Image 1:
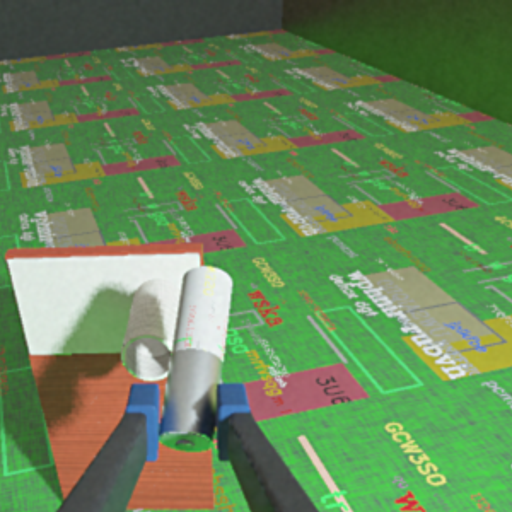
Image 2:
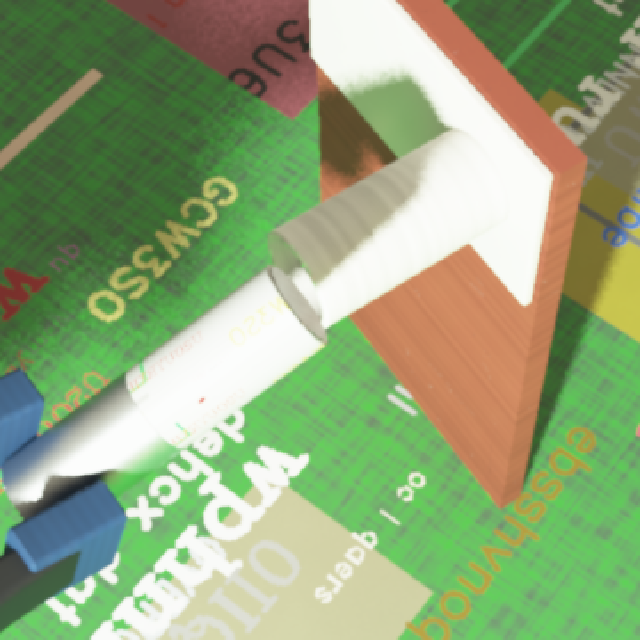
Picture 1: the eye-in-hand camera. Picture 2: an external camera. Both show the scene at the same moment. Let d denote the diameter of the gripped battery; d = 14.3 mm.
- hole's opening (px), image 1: [148, 358]
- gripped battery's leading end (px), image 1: [207, 280]
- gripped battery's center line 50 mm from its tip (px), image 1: [185, 443]
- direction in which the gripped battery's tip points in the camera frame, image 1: [0.12, -0.90, 0.41]
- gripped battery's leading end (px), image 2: [299, 303]
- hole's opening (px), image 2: [296, 280]
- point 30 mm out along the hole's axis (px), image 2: [142, 370]
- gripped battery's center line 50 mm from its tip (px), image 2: [31, 501]
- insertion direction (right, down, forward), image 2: [0.81, -0.46, 0.36]
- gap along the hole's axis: 12.3 mm
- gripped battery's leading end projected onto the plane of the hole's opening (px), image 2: [368, 262]
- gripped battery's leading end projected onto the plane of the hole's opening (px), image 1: [208, 261]
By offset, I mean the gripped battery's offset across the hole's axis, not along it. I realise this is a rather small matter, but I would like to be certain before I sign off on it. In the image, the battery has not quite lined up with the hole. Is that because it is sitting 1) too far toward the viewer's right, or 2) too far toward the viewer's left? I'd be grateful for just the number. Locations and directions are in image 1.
1
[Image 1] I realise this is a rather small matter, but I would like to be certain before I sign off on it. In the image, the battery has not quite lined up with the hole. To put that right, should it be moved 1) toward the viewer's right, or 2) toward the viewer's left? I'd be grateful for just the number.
2
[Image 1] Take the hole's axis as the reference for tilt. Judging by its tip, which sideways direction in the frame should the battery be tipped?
Left
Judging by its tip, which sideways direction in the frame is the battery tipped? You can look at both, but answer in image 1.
Right
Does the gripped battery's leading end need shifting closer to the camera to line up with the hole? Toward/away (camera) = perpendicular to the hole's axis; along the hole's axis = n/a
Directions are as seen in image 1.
no
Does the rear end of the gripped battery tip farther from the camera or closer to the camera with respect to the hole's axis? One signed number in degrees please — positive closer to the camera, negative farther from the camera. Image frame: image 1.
-27.3
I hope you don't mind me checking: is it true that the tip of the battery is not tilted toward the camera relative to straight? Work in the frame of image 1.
No
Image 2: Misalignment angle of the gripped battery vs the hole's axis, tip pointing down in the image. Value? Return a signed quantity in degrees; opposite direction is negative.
-6.3
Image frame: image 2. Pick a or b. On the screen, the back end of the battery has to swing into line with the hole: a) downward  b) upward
b
